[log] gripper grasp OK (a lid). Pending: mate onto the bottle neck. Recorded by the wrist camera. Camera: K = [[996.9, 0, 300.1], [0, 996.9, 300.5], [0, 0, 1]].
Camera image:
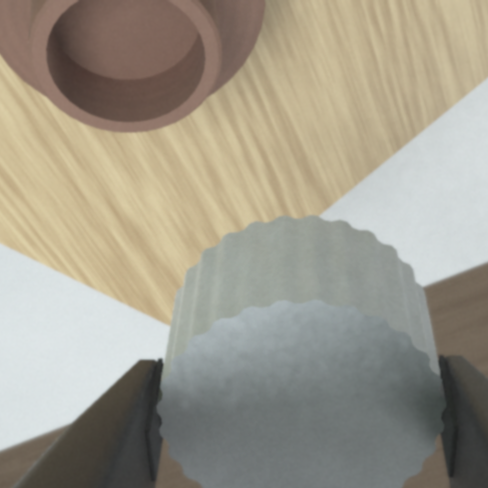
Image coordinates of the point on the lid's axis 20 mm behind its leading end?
(301, 416)
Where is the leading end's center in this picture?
(300, 326)
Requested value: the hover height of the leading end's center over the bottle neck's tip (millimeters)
48 mm
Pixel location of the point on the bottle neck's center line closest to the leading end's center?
(133, 270)
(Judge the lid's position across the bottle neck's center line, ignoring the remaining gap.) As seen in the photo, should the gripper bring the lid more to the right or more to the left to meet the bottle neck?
It should bring it more to the left.
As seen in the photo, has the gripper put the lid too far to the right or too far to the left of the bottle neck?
It has put it too far to the right.
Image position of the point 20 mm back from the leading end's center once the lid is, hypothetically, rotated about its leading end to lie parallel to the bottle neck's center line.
(320, 439)
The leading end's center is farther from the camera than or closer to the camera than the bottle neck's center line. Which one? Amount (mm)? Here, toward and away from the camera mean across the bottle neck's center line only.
Farther, 15 mm
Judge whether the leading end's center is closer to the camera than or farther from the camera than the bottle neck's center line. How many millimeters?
Farther, 15 mm
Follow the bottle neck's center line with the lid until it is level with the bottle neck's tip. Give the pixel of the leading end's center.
(264, 120)
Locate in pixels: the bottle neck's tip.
(126, 59)
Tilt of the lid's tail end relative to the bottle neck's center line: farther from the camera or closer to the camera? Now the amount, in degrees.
Closer, 14 degrees
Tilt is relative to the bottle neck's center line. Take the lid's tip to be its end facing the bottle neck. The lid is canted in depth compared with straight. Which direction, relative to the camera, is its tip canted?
Away from the camera
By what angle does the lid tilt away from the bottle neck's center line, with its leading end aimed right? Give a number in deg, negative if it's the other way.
7
